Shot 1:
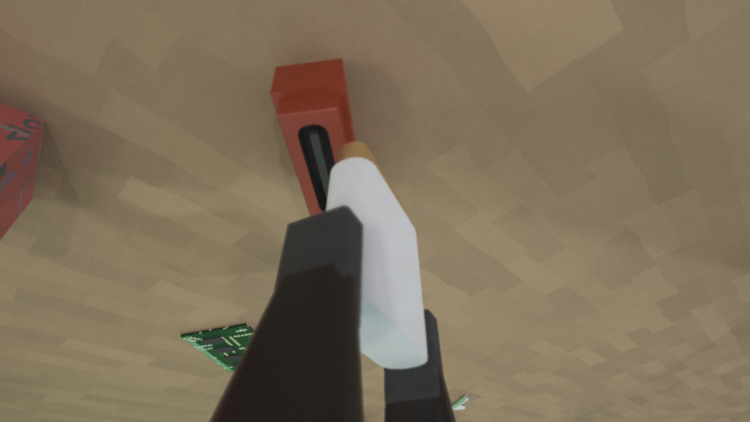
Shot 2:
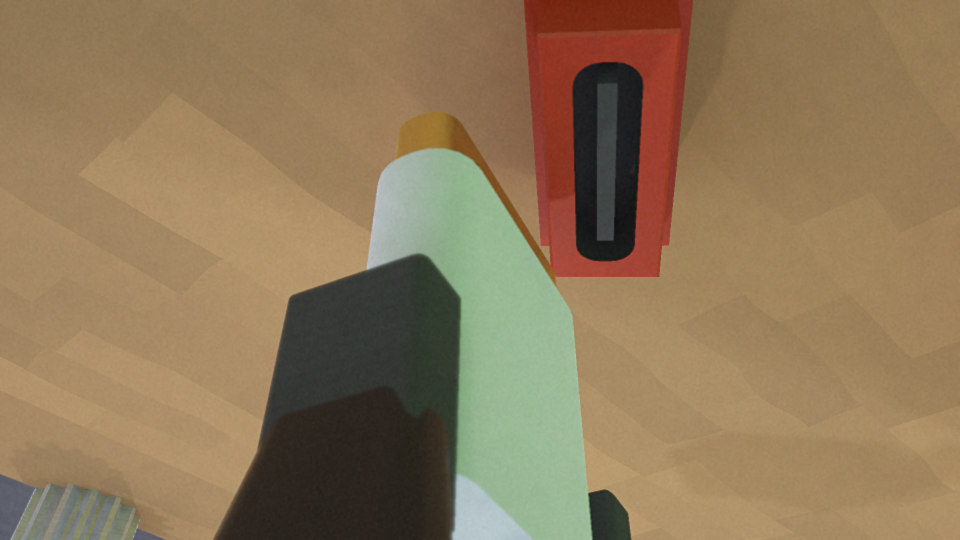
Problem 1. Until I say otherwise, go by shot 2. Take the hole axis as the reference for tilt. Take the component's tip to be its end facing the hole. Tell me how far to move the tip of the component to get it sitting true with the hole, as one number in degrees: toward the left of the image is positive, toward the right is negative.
-5°
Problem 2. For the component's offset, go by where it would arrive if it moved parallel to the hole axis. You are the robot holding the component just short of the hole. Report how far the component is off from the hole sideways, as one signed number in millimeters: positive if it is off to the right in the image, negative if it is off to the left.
-15.4 mm
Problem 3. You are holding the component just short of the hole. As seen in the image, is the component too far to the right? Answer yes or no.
No
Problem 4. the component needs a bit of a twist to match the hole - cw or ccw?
cw
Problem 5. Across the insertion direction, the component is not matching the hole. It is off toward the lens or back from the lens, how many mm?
Back from the lens, 0.7 mm.
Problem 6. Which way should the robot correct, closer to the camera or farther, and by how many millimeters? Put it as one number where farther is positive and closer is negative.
-0.7 mm
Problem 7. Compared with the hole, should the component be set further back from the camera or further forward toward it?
Further forward
